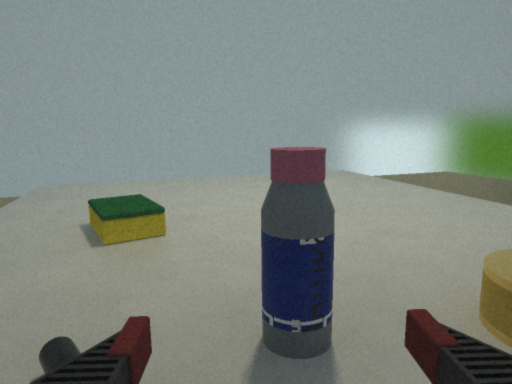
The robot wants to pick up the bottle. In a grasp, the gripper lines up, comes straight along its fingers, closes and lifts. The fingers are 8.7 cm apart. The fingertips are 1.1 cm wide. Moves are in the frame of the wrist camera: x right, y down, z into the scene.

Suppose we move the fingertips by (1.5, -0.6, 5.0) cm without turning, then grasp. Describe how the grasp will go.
The fingers miss it, and close on air.

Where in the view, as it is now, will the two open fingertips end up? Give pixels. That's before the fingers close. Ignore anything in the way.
(212, 281) and (393, 277)

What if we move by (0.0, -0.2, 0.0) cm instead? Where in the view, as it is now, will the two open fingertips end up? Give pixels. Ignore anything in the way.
(151, 330) and (404, 323)

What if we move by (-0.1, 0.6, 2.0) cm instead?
(163, 329) and (381, 323)

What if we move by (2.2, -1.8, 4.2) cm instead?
(225, 258) and (415, 254)

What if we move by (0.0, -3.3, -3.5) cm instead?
(111, 254) and (460, 247)

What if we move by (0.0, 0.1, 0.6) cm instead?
(156, 331) and (397, 325)

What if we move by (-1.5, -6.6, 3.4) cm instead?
(137, 152) and (338, 149)

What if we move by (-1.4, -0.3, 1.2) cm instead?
(122, 314) and (353, 308)
